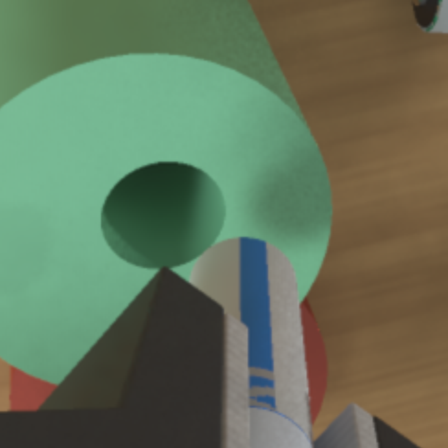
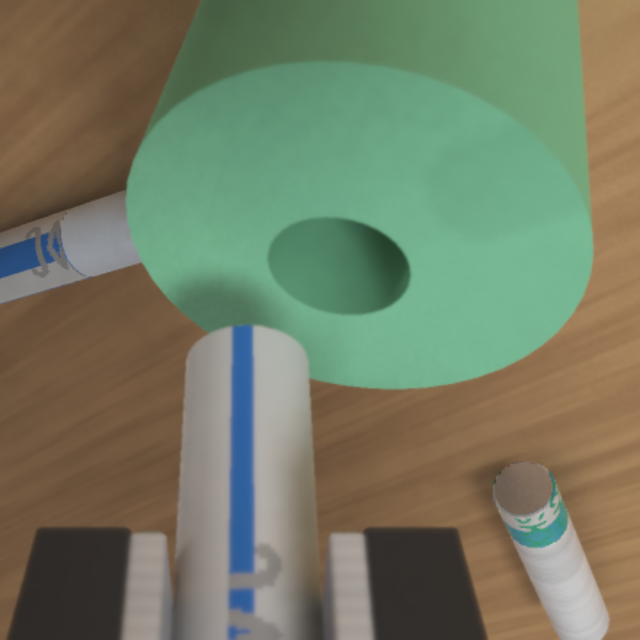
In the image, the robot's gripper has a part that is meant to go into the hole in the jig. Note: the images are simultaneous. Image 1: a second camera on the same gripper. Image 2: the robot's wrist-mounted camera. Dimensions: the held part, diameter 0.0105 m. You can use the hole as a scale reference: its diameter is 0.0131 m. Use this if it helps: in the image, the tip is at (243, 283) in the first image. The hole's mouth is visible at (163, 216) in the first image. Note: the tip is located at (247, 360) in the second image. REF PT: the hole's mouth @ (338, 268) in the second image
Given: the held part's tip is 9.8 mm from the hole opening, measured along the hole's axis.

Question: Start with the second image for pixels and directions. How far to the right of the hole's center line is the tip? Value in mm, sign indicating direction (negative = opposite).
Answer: -6.1
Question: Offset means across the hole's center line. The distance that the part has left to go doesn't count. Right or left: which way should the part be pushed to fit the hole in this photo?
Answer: It should be pushed to the right.
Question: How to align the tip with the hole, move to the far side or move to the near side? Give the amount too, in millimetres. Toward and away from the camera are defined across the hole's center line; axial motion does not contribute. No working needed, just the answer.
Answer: Near side, 3.2 mm
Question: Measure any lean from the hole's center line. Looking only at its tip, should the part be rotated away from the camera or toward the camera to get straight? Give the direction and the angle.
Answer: Toward the camera, 3°
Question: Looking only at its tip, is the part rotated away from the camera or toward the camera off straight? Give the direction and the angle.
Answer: Away from the camera, 3°
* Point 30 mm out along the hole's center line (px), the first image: (207, 425)
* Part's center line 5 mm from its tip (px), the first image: (243, 311)
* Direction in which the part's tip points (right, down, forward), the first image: [0.00, -0.26, 0.97]
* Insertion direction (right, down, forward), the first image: [-0.17, -0.36, 0.92]
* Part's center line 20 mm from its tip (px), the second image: (247, 589)
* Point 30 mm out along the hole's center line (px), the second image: (279, 590)
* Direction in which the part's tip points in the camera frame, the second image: [0.00, -0.63, 0.77]
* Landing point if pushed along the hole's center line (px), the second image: (268, 275)
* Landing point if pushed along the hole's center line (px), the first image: (226, 227)
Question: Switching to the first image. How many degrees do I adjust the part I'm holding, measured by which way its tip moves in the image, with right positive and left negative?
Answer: -8°
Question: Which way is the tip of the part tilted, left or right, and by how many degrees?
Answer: Right, 8 degrees
